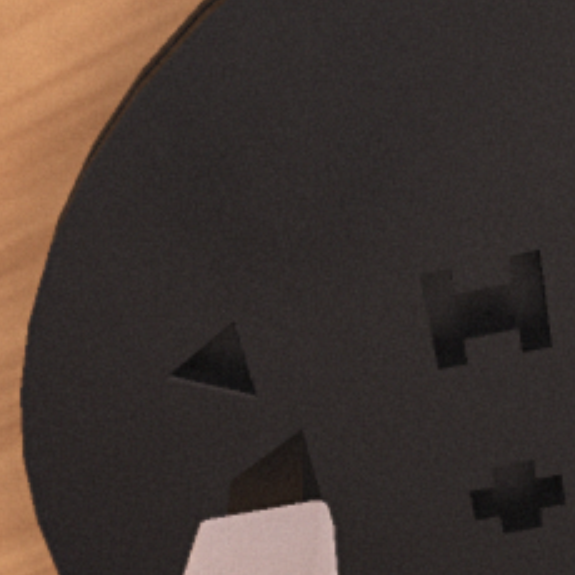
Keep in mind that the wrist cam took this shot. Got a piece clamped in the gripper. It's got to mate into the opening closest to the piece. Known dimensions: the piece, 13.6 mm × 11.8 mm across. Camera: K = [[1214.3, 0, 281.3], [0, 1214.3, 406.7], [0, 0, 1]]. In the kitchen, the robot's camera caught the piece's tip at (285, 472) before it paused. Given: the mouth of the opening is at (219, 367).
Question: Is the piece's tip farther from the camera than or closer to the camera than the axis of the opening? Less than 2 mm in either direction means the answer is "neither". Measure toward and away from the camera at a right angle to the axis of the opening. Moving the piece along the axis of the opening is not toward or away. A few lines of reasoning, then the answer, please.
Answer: Tip at (285, 472), opening at (219, 367)
Gap along the axis ≈ 34.9 mm
Pushed straight in, it lands at (281, 331)
Its miss has a component of 36.7 px closer to the camera
Scale that way ≈ 5.11 px/mm
Offset = 36.7 / 5.11 = 7.2 mm
=> Closer

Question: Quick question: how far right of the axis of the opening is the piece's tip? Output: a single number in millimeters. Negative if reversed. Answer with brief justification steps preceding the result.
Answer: Tip at (285, 472), opening at (219, 367)
Gap along the axis ≈ 34.9 mm
Pushed straight in, it lands at (281, 331)
Its miss has a component of 62.0 px right
Scale that way ≈ 6.19 px/mm
Offset = 62.0 / 6.19 = 10.0 mm
=> 10.0

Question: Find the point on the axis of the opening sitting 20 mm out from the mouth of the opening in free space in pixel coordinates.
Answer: (215, 444)

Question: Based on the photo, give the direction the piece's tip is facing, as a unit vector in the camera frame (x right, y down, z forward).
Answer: [0.01, -0.58, 0.81]

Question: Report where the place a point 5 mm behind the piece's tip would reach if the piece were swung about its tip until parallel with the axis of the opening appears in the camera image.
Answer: (285, 496)
